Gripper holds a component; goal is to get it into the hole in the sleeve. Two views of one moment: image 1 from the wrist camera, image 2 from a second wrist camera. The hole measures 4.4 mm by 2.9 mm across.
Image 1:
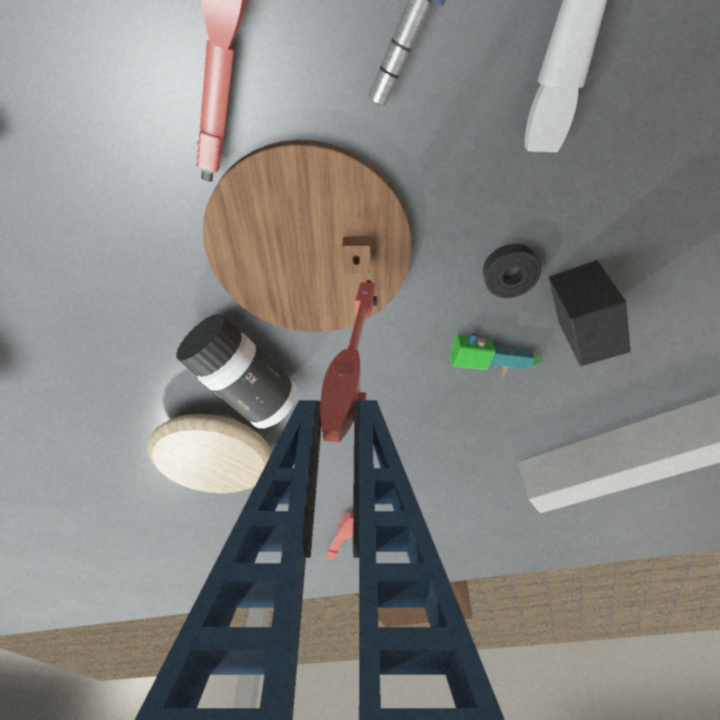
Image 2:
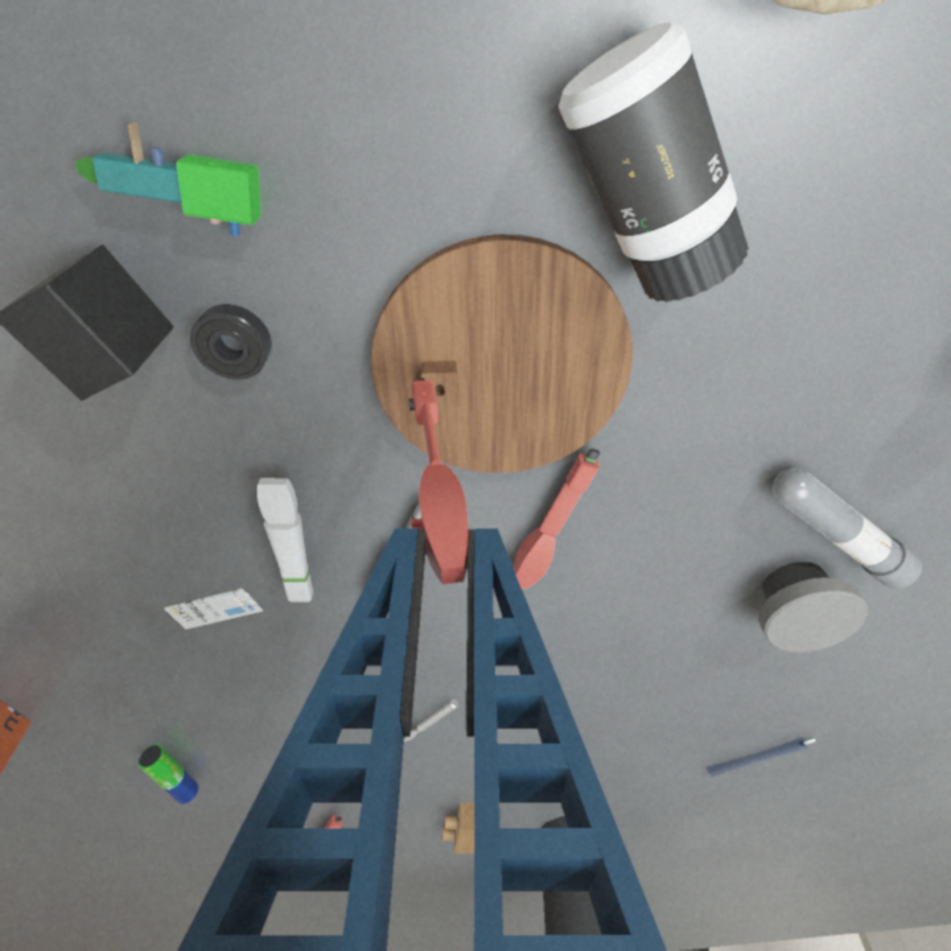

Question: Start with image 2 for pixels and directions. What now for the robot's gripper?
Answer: Tilt the component's tail end 8.3 degrees left, pivoting on its leading end. Move the component 5.7 mm right and 5.8 mm farther from the camera. Then guide it straight in.
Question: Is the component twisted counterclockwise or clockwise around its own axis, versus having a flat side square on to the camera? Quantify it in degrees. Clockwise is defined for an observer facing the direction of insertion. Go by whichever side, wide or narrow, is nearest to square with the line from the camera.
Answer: Unclear from this view: somewhere between 22.0 degrees clockwise and 6.0 degrees counterclockwise. A closer look or another angle would help.
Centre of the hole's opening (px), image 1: (356, 260)
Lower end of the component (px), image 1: (369, 283)
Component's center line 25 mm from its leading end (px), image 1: (359, 323)
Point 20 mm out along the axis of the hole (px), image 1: (355, 289)
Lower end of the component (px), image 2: (421, 383)
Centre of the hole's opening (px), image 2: (440, 390)
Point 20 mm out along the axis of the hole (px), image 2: (437, 427)
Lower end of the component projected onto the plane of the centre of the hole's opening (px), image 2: (423, 372)
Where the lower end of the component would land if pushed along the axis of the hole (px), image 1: (369, 274)
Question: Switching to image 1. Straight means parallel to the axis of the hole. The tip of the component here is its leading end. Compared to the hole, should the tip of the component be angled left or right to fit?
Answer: Left.
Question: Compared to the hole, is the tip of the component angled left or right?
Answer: Right.
